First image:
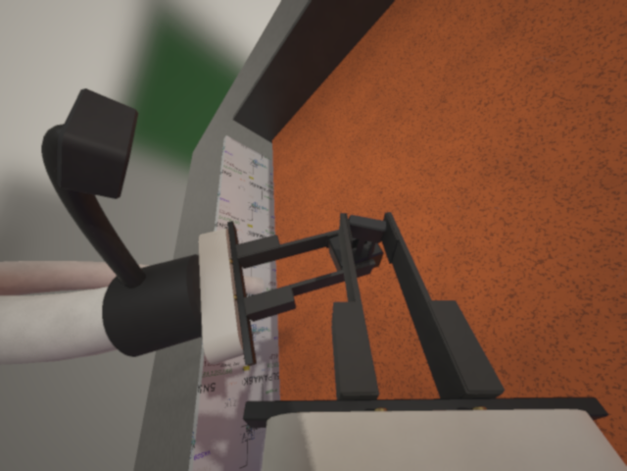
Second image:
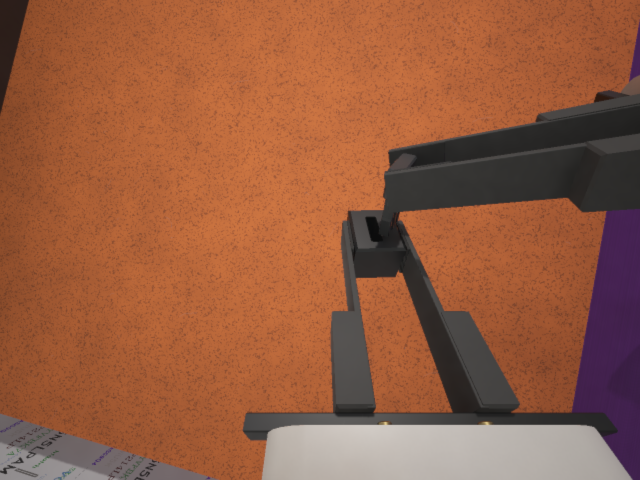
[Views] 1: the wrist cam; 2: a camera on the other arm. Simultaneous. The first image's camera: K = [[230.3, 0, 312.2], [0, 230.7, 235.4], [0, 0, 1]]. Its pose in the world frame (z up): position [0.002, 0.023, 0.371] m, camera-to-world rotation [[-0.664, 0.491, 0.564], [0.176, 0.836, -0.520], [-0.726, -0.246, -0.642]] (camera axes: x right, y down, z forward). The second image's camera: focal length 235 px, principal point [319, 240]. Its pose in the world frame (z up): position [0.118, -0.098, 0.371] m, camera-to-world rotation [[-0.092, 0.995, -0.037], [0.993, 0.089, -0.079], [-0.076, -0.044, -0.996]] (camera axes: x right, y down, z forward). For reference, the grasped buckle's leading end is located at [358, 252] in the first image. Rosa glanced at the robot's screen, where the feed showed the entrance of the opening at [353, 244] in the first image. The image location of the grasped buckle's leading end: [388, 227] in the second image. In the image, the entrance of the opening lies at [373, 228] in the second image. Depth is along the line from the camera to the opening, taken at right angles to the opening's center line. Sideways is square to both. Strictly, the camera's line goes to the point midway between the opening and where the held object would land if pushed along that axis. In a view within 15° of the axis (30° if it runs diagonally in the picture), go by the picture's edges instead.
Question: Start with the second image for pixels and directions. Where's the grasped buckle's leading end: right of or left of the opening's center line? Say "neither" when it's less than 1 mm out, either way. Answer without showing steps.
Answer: right
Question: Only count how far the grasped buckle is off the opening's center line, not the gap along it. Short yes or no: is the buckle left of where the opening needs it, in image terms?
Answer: No
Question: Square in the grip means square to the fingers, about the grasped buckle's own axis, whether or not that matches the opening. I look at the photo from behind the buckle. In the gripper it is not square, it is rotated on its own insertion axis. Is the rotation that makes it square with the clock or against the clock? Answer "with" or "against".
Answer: against
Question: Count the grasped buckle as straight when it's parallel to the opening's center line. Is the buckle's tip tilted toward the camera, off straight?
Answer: Yes.
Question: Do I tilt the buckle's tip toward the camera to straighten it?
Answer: No.
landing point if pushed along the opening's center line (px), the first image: [358, 253]
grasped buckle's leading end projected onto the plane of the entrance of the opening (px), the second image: [388, 228]
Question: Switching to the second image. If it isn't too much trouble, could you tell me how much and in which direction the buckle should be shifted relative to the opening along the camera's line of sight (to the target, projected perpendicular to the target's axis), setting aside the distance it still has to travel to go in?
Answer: 4 mm toward the camera
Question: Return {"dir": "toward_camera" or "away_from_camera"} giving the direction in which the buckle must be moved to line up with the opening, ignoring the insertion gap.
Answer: {"dir": "toward_camera"}
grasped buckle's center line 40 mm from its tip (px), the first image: [366, 226]
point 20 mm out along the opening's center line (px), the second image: [379, 205]
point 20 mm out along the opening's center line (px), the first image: [354, 232]
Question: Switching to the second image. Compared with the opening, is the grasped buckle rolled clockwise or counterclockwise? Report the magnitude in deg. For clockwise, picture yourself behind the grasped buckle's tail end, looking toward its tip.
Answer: clockwise, 33°
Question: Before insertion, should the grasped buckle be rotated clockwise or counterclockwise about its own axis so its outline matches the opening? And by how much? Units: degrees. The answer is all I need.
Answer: counterclockwise, 33°
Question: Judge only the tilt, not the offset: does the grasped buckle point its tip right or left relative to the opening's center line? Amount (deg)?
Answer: right, 3°
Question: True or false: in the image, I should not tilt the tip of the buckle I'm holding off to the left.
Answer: False
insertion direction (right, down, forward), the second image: [0.00, 0.69, 0.72]
